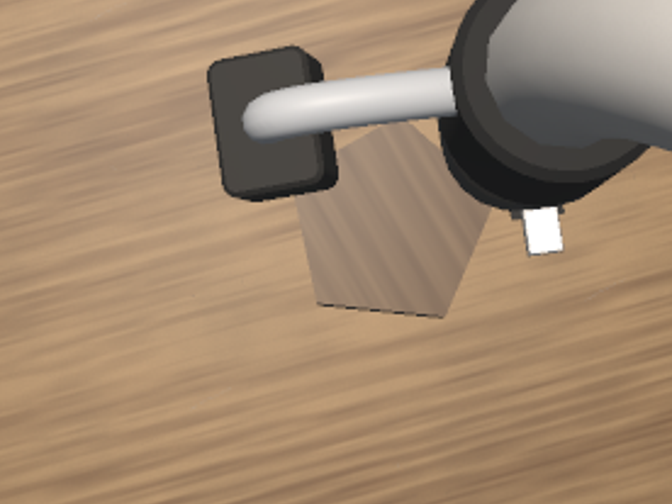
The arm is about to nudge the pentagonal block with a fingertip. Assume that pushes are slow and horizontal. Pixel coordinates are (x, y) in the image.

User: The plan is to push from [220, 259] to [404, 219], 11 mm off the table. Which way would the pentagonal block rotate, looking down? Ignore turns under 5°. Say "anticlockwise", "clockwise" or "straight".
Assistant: straight
